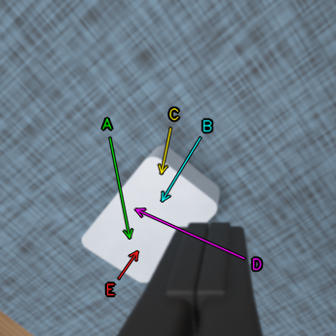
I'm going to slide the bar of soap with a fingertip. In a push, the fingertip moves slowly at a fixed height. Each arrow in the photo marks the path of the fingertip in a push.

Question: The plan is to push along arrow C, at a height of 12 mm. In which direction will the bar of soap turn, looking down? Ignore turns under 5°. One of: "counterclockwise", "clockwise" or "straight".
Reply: straight

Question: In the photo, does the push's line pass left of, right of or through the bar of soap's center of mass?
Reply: Through it

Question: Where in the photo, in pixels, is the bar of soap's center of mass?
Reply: (152, 215)

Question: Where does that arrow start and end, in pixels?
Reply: From (170, 127) to (161, 173)
